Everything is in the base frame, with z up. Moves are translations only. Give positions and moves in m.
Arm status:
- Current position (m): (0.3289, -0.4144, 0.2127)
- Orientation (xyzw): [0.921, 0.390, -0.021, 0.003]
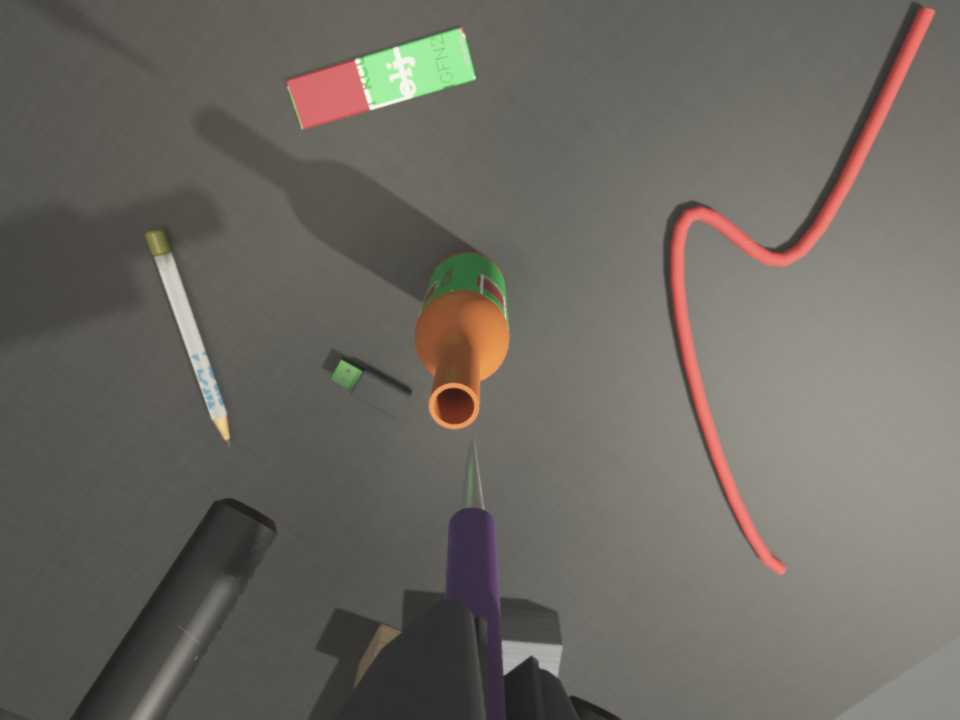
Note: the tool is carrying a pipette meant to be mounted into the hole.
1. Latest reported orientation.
[0.921, 0.390, -0.021, 0.003]
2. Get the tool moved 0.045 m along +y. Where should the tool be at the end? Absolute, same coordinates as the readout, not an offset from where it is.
(0.3289, -0.3694, 0.2127)
